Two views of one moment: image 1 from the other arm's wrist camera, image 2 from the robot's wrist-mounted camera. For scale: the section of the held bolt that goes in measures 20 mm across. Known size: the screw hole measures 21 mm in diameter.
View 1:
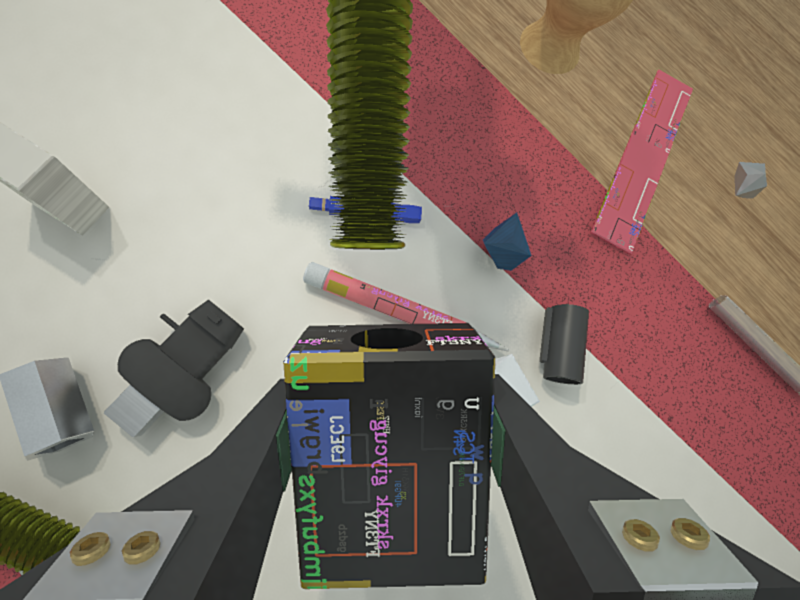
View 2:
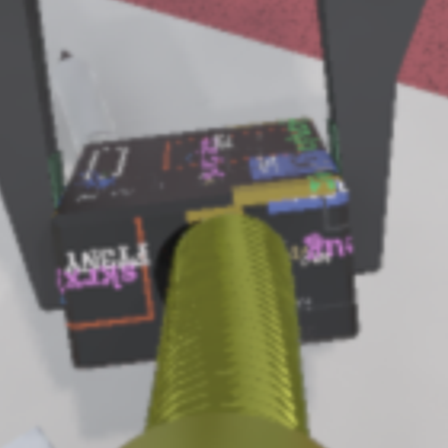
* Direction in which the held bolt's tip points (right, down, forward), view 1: [-0.02, 0.98, 0.20]
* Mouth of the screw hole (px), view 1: (386, 337)
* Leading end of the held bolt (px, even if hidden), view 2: (231, 268)
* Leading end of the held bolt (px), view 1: (367, 247)
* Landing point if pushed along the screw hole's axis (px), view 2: (227, 227)
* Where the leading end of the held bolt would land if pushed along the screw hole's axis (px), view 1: (370, 347)
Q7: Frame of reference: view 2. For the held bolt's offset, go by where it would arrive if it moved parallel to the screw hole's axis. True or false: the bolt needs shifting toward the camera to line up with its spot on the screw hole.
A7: False
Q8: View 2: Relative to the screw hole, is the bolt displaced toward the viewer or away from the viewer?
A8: Toward the viewer
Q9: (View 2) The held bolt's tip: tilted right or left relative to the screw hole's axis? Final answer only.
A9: Right
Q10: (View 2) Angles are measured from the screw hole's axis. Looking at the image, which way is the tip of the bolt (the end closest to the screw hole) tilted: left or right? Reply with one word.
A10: right
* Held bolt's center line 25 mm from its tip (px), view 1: (368, 143)
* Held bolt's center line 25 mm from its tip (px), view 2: (230, 319)
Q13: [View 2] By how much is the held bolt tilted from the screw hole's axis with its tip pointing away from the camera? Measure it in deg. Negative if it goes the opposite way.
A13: -1.4
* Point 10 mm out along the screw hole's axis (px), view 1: (386, 303)
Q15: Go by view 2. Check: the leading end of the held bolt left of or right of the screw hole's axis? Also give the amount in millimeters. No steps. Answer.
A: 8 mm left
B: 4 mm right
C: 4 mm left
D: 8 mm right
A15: B
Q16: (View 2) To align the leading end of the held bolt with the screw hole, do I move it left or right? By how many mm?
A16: 4 mm left
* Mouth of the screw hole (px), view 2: (209, 273)
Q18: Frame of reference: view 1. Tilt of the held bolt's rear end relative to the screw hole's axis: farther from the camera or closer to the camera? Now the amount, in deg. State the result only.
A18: 1.2 degrees farther
